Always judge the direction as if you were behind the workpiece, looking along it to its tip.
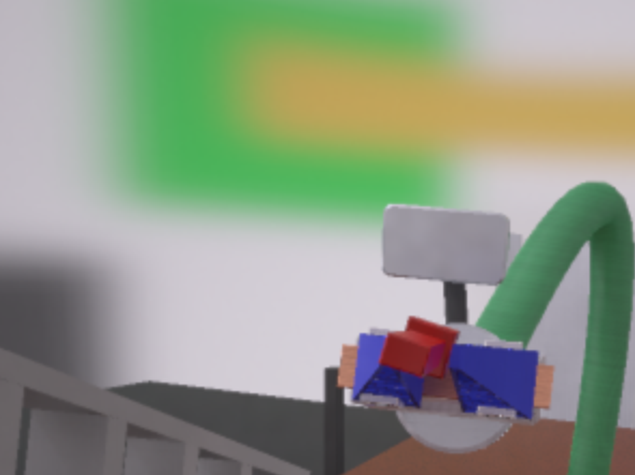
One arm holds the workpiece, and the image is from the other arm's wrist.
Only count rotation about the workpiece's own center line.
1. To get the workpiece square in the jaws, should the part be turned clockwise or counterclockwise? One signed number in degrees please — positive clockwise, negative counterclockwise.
12
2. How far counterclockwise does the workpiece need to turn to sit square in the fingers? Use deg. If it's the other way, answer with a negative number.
-12
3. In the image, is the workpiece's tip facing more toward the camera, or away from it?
toward
